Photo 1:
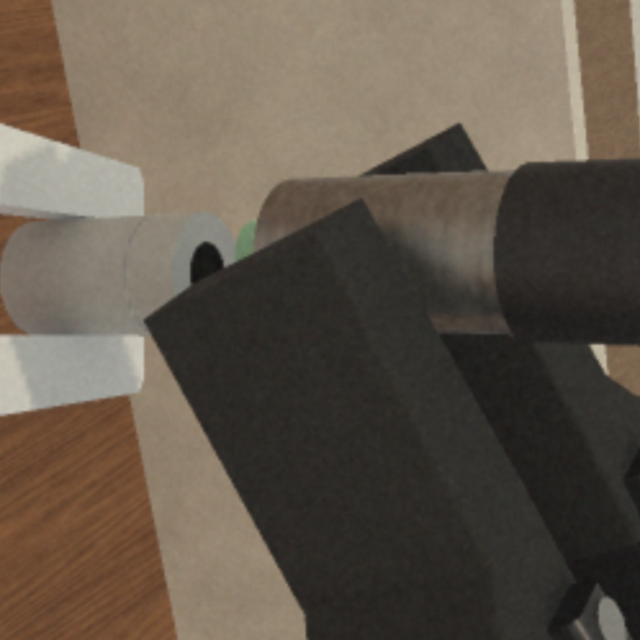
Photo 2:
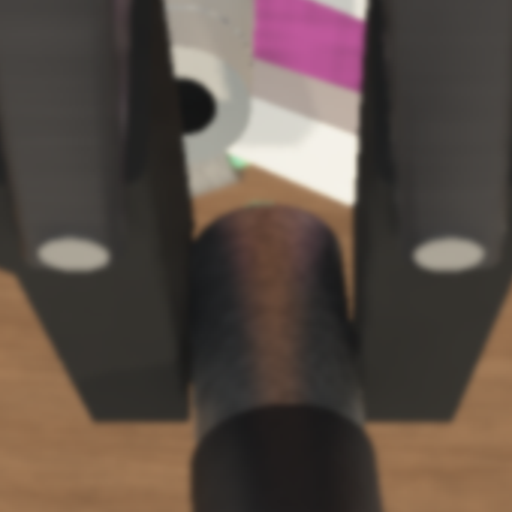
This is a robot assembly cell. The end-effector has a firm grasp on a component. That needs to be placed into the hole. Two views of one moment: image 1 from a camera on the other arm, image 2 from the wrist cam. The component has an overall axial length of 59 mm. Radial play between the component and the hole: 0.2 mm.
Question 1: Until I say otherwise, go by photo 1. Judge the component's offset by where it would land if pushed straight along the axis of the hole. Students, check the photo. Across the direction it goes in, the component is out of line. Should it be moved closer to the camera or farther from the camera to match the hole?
Farther
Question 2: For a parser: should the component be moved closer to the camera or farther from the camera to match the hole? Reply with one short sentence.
It should be moved farther from the camera.
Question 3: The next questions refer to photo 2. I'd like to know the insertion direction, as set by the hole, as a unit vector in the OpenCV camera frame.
[0.00, -0.80, 0.60]
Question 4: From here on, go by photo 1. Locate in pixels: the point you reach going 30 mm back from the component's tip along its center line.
(541,252)
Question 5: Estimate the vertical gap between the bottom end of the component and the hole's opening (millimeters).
11.3 mm
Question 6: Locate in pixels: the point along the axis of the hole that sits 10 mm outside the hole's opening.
(288,271)
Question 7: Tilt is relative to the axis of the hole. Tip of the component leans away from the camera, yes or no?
Yes
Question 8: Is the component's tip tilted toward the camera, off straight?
No.
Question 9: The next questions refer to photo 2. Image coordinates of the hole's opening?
(180,106)
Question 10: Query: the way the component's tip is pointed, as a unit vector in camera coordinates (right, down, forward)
[-0.07, -0.79, 0.61]
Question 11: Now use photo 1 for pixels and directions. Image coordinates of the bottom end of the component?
(253,253)
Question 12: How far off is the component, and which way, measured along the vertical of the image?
1.9 mm toward the top
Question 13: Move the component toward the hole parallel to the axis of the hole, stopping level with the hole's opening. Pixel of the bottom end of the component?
(158,256)
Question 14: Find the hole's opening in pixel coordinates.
(207,273)
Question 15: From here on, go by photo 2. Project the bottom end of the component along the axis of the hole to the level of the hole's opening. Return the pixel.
(263,147)
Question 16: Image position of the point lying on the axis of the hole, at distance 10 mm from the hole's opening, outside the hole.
(175,177)
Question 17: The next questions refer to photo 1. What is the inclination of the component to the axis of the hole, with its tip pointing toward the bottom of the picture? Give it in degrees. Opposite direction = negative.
-2
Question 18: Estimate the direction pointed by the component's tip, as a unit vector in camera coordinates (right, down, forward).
[-0.84, -0.03, 0.54]
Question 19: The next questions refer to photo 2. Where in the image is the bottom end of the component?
(262,227)
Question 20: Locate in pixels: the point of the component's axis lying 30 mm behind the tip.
(283,475)
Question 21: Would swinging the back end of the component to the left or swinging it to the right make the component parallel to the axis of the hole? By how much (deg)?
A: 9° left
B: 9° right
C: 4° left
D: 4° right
C
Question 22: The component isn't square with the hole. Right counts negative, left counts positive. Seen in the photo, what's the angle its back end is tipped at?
-4°
